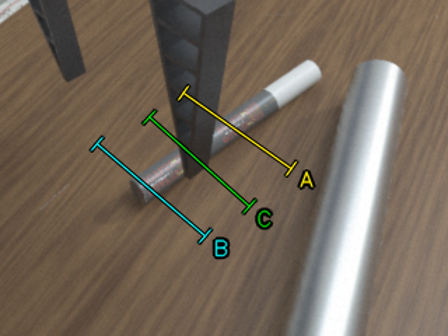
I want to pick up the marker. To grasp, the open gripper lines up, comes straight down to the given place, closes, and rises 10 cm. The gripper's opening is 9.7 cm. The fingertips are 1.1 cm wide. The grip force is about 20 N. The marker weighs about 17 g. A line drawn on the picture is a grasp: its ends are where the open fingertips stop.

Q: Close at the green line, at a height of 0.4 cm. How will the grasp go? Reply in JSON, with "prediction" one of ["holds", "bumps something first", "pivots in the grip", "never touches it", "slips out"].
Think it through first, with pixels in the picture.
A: Open fingertips: (149, 117) and (249, 206)
Way in: clear.
The fingers overlap it by 1.2 cm from their tips.
Width at the pads: 1.5 cm
Once gripped, the pads press on it head-on.
Weight: about 17 g
Center of mass: (234, 125), 3.1 cm horizontally from the middle of where it's gripped
The pads can hold that.
Answer: {"prediction": "holds"}
